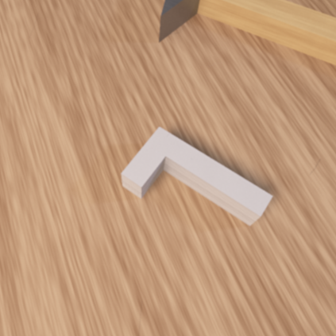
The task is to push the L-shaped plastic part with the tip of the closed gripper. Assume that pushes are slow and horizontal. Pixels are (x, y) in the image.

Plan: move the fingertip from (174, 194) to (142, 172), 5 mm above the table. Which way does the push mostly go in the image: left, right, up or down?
left

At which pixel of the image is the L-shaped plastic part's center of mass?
(189, 174)

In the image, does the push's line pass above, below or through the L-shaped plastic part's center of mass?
Below it

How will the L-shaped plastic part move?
It slides, and turns clockwise by about 15° (seen from above).
